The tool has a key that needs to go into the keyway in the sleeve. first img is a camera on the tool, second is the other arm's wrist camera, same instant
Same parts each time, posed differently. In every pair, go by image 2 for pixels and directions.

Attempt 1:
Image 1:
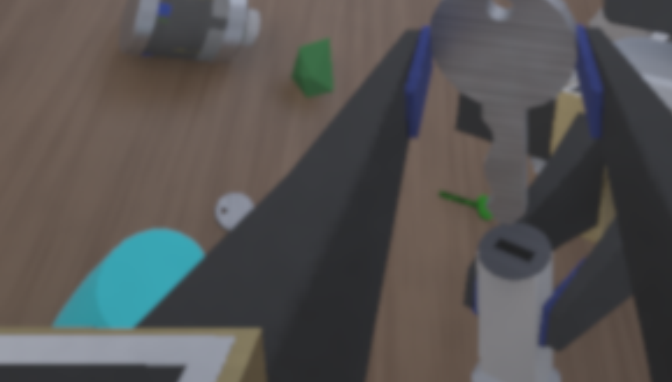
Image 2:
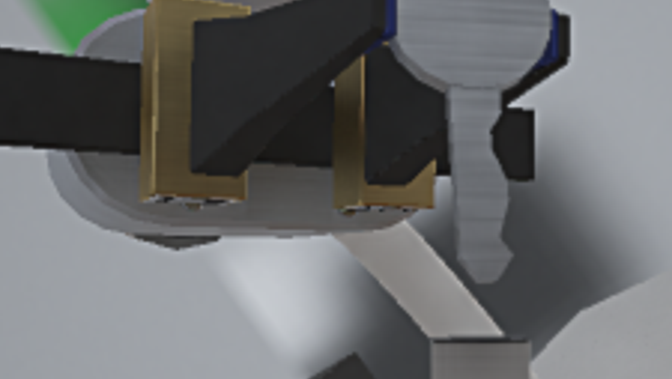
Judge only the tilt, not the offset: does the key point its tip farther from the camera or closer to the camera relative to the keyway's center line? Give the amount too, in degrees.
Closer, 7.0°
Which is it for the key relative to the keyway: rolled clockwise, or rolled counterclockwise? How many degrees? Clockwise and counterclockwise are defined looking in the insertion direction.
Counterclockwise, 16.3°
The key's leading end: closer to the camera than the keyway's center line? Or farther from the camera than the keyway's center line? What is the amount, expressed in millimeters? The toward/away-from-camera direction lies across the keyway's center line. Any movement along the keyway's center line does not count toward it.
Farther, 1 mm
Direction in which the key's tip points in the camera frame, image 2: [0.07, 0.98, -0.20]

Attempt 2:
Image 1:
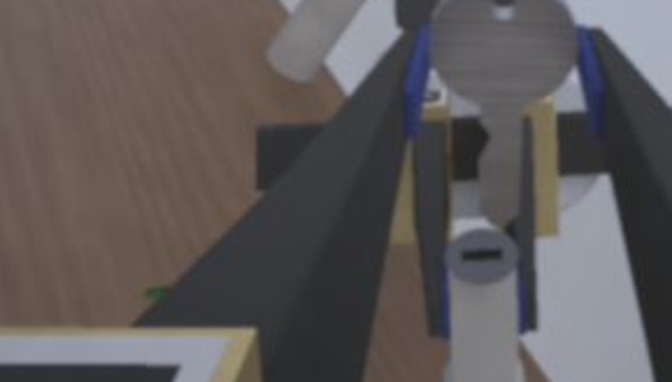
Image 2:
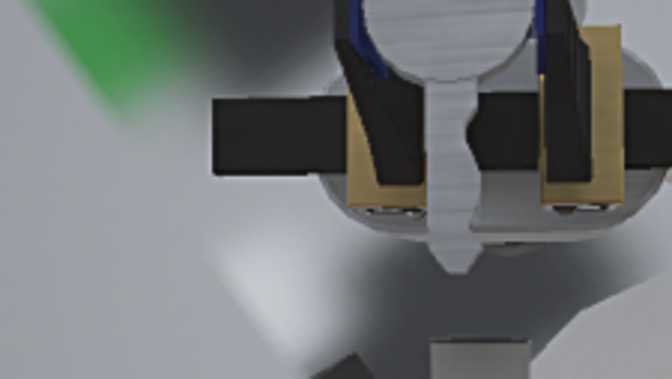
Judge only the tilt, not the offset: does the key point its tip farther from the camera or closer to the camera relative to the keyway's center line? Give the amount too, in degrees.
Closer, 7.9°
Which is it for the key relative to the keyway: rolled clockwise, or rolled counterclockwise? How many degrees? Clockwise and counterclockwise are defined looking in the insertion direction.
Clockwise, 4.3°
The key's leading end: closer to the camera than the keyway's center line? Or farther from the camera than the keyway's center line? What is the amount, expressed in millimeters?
Farther, 2 mm
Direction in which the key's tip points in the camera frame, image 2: [0.03, 0.98, -0.21]

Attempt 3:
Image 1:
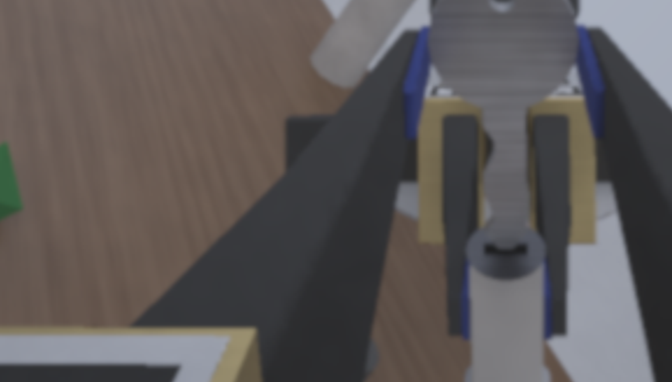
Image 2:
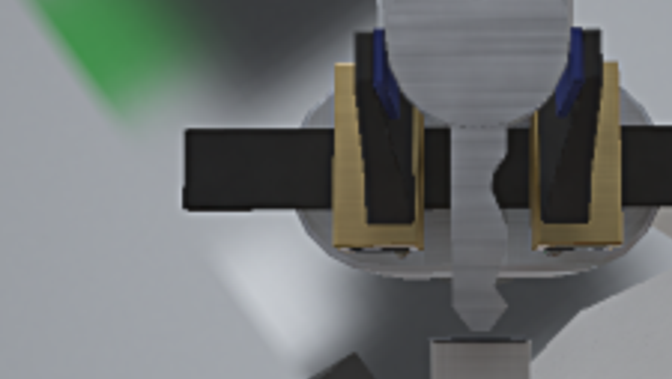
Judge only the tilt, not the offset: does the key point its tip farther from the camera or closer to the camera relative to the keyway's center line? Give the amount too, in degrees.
0.0°
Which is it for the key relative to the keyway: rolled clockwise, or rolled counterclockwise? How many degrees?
0.0°
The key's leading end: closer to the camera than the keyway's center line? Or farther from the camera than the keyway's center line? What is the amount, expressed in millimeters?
0 mm
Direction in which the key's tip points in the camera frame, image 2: [0.01, 1.00, -0.07]

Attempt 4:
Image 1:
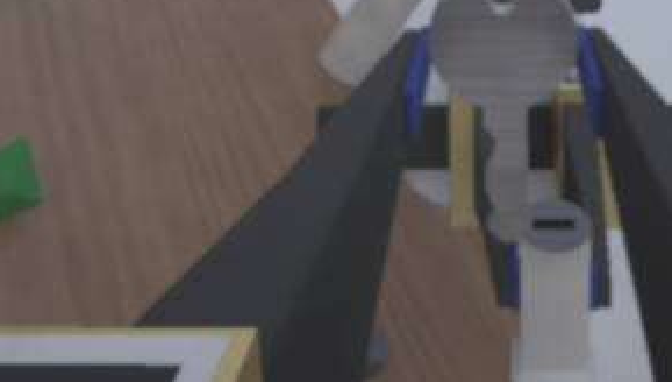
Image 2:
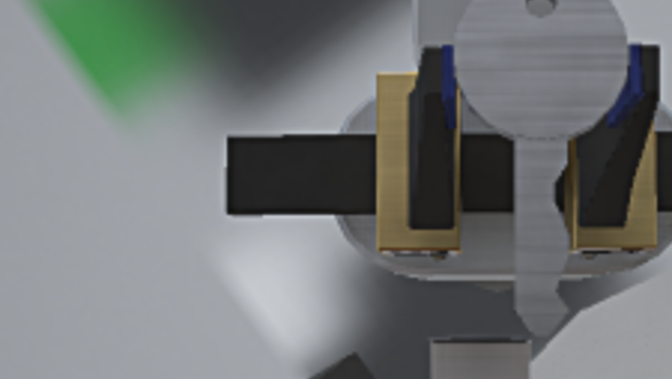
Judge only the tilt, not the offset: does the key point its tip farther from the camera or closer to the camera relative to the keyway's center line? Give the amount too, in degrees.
Closer, 3.0°
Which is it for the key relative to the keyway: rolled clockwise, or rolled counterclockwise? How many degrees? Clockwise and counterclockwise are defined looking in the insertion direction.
Clockwise, 1.3°
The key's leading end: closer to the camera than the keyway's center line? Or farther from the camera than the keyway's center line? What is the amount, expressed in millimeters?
Farther, 4 mm
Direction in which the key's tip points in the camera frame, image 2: [0.00, 0.99, -0.13]

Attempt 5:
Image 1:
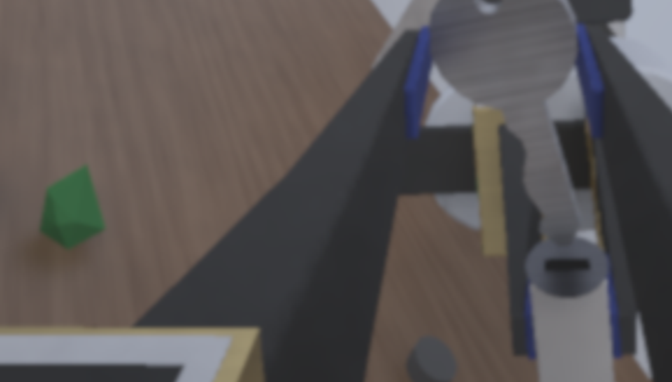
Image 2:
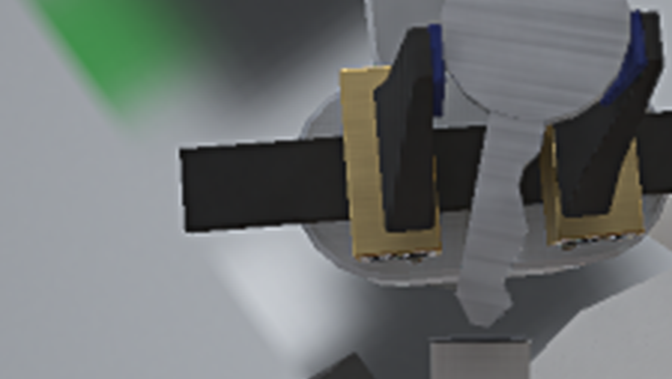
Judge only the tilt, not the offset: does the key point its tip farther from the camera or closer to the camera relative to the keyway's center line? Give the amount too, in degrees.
Farther, 0.1°
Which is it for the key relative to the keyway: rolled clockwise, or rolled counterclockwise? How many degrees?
Clockwise, 5.1°
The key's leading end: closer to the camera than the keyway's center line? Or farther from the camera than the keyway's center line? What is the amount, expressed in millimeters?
Closer, 3 mm
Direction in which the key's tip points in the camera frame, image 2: [-0.18, 0.98, -0.07]
